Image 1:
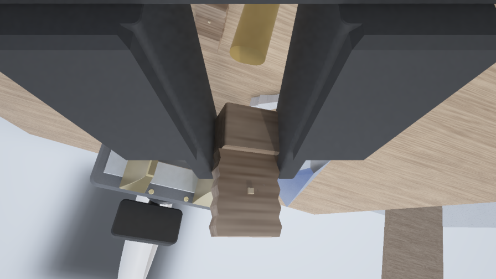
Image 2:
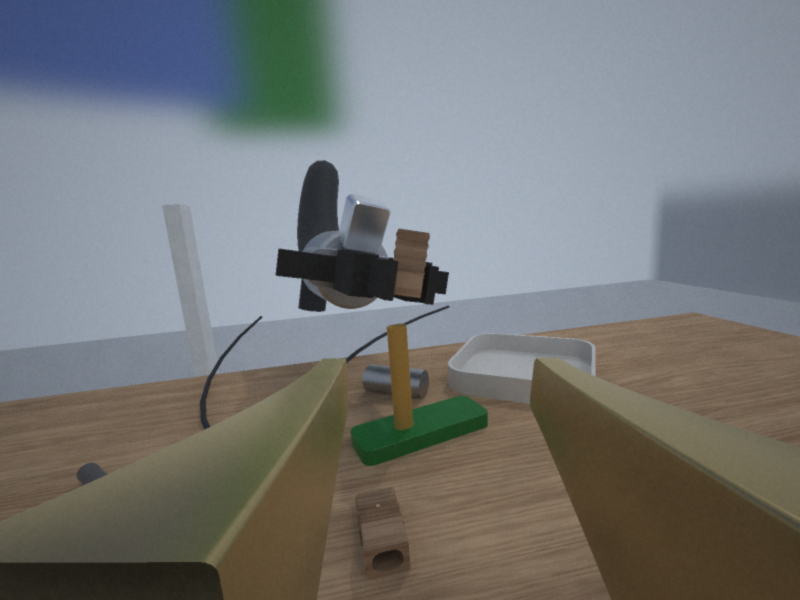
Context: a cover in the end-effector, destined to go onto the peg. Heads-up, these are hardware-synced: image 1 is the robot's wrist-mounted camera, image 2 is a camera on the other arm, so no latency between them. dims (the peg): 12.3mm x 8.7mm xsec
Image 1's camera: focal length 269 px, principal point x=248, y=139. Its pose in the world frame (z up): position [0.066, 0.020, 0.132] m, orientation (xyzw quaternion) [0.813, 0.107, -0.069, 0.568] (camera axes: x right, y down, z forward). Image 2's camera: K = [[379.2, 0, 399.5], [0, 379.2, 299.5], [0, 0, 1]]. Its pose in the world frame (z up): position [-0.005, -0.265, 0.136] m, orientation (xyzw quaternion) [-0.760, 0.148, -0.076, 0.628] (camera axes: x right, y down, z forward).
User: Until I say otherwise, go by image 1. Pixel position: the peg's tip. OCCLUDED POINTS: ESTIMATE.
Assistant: x=247, y=56
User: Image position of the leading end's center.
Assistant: x=245, y=116
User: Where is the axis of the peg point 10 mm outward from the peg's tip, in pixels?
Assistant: x=239, y=81
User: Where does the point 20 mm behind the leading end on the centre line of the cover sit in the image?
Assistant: x=245, y=176
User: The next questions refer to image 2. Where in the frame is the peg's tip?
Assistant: x=396, y=326
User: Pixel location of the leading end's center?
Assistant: x=404, y=295
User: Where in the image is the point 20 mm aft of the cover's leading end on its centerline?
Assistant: x=409, y=260
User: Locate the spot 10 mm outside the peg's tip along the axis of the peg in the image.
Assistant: x=395, y=309
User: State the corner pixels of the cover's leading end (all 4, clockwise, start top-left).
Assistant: x=389, y=292, x=418, y=296, x=420, y=298, x=389, y=294
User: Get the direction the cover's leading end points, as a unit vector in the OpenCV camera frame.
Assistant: [-0.14, 0.99, 0.09]
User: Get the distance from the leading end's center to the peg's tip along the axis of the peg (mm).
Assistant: 19.1 mm
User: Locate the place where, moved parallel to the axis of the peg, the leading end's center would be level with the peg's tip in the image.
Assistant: x=406, y=326
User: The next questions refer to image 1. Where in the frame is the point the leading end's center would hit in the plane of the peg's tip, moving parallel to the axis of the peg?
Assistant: x=258, y=68
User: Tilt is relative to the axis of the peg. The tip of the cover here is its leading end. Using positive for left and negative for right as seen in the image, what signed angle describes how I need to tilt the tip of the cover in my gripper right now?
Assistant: -13°
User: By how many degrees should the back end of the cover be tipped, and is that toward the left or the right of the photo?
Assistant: 13°, toward the left.
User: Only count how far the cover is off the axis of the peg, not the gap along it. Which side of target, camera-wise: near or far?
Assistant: Far.
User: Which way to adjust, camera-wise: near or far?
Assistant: Near.
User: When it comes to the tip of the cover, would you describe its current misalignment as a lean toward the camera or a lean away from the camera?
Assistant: Away
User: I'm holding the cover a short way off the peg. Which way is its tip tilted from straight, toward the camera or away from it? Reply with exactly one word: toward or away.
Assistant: away
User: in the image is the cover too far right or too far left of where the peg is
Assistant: too far right
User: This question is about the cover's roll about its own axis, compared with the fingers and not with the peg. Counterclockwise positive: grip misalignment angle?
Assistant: -21°
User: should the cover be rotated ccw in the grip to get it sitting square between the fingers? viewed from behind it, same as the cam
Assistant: yes
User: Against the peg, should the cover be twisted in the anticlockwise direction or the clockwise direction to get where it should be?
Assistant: anticlockwise
